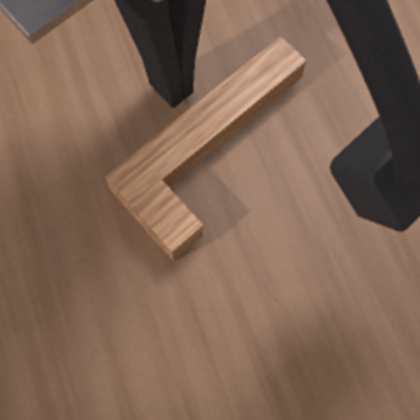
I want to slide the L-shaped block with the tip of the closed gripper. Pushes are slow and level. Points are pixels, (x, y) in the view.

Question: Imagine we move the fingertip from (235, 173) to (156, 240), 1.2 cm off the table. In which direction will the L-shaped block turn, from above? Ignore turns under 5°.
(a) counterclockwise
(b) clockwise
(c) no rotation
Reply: b
